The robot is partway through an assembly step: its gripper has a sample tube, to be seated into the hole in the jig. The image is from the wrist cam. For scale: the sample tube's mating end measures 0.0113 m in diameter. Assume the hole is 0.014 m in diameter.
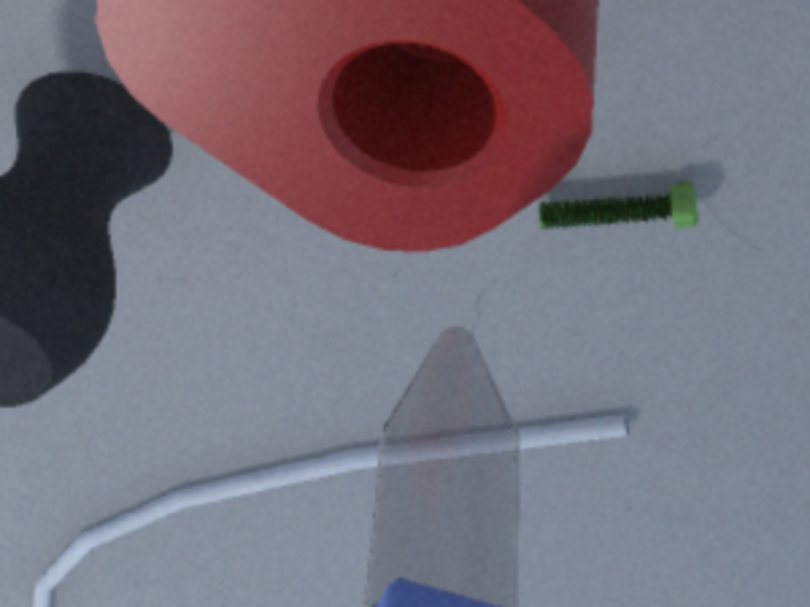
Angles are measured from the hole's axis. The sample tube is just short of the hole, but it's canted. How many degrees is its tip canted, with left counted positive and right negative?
+4.9°
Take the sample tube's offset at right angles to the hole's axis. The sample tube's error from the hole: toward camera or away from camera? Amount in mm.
Away from camera, 16.6 mm.
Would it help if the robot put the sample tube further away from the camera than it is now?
No
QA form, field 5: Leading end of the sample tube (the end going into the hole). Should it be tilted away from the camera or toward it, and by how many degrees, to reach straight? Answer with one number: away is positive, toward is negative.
3.6°
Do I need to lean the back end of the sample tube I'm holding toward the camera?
Yes.
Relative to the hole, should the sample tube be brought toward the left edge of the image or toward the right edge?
It should be brought toward the left edge.
